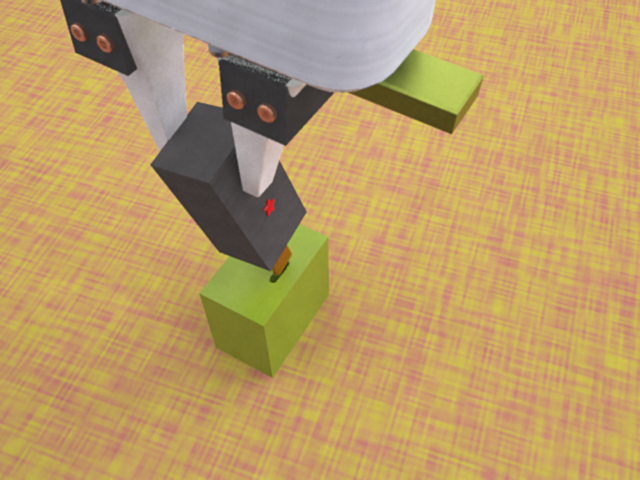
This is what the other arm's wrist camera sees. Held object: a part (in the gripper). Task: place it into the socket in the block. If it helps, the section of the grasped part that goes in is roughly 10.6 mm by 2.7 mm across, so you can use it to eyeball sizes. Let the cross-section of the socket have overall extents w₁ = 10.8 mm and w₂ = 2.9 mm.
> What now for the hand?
Swing the part's top 16 deg right and 2 deg away from the camera, pivoting on its bottom. Shift the part 2 mm left and 1 mm toward the camera. Then slide it straight in.
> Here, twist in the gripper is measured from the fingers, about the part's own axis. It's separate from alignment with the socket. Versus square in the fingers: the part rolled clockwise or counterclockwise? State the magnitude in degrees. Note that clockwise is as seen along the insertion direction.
2 deg counterclockwise
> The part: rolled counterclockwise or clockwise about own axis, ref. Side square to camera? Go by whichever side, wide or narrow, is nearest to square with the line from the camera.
Counterclockwise
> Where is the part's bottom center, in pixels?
(283, 263)
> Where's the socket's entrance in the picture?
(279, 270)
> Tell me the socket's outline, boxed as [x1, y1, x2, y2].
[269, 259, 289, 282]
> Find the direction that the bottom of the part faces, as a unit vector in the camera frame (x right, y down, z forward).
[0.28, 0.53, 0.80]
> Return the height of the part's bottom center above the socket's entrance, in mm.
3
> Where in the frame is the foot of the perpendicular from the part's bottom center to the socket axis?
(278, 266)
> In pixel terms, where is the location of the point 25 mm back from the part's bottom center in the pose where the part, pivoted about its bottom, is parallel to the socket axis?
(278, 219)
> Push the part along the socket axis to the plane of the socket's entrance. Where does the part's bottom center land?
(283, 268)
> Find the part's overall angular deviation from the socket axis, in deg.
16
